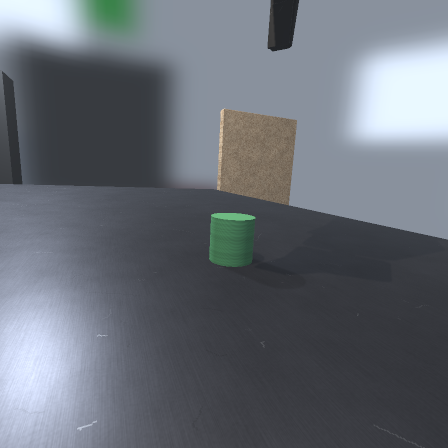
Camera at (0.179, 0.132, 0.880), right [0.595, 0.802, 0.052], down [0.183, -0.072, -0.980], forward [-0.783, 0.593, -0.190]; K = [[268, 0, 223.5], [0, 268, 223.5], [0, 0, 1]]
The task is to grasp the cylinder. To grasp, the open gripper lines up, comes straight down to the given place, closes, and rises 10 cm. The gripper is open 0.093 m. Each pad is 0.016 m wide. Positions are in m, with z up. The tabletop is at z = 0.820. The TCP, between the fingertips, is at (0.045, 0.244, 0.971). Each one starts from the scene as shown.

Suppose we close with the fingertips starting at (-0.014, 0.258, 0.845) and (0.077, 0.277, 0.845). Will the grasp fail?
Yes.

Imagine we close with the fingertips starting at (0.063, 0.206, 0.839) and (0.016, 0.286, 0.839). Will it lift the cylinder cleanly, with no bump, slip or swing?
Yes.

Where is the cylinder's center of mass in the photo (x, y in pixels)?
(231, 238)

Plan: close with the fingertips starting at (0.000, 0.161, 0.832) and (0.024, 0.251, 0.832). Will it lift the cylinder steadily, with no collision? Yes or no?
No

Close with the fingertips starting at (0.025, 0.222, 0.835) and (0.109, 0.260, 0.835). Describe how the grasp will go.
A finger catches its edge, and pushes it aside.

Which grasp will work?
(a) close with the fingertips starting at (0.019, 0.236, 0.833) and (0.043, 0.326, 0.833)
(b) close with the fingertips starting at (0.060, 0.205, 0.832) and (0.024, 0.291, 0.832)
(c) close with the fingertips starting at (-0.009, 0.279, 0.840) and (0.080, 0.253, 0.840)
(b)

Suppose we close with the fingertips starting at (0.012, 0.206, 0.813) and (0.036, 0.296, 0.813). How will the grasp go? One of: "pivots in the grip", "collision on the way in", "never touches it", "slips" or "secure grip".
collision on the way in
